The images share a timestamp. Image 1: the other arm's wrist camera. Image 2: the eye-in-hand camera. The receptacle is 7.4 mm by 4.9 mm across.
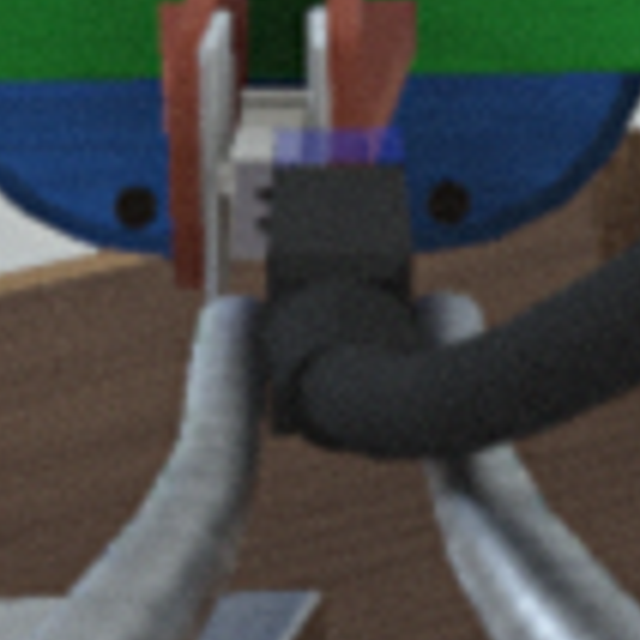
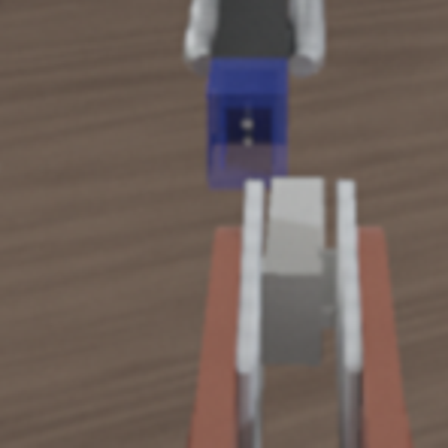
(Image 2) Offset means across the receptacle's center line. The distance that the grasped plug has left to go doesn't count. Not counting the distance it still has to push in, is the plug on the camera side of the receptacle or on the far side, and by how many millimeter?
On the far side, 2.4 mm.
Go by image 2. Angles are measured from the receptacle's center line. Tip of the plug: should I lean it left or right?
Left.
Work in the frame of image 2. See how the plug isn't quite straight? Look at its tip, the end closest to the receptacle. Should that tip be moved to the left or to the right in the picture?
Left
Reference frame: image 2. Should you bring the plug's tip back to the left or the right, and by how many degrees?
The left, 2.3°
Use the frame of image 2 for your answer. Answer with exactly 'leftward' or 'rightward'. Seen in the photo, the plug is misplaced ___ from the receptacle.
rightward
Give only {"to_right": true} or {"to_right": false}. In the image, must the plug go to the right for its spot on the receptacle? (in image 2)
{"to_right": false}
